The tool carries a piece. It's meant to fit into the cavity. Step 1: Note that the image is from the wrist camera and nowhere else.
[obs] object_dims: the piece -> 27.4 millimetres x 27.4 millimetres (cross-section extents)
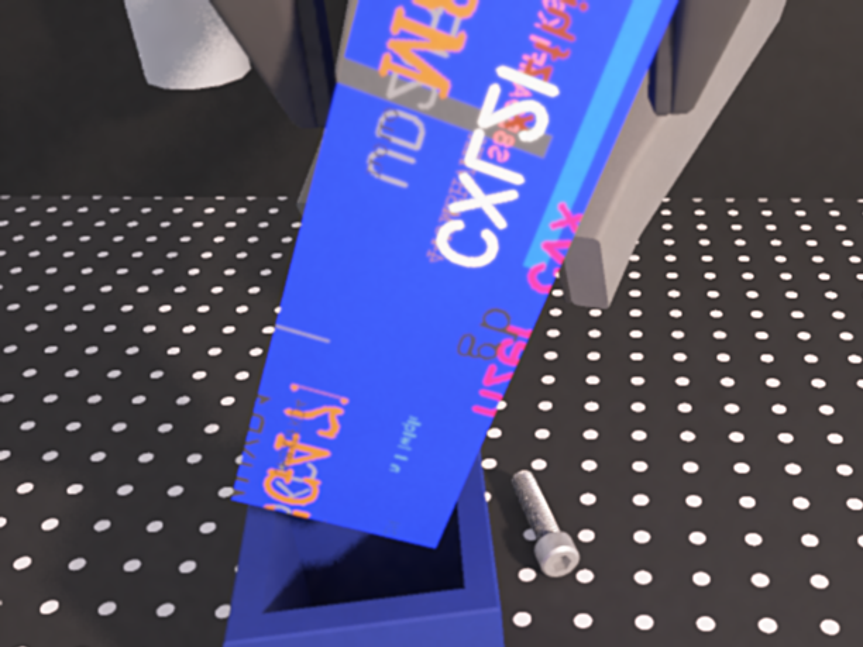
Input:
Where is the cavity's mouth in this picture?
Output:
(366, 532)

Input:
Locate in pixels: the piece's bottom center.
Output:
(349, 459)

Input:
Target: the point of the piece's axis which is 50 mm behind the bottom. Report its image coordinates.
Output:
(456, 146)

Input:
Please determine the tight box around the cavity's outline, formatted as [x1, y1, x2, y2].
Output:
[261, 464, 465, 613]

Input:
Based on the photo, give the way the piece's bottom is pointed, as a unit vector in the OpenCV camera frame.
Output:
[-0.38, 0.75, 0.54]

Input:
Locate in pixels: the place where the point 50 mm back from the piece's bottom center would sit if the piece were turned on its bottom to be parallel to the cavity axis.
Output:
(280, 116)

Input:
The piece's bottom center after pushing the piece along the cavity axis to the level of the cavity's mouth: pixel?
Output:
(361, 521)

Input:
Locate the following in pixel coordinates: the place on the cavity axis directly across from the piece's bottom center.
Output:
(353, 470)

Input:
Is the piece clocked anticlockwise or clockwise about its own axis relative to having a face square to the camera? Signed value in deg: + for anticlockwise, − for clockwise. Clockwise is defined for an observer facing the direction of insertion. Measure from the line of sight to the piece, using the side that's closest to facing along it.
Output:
5

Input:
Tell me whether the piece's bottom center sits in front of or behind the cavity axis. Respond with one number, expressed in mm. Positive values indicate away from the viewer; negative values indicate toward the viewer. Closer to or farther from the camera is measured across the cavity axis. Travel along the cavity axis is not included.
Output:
2.6

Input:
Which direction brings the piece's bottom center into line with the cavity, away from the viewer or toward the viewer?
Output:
Toward

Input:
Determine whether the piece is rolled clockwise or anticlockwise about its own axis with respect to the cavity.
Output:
Clockwise

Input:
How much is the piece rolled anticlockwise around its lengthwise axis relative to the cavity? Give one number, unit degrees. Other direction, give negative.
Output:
-5

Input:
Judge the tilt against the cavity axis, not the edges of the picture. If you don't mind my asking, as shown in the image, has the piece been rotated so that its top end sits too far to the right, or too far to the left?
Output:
Its top end sits 22° too far to the right.

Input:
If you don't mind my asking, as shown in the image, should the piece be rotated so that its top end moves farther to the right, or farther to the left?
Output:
Its top end should move 22° farther to the left.
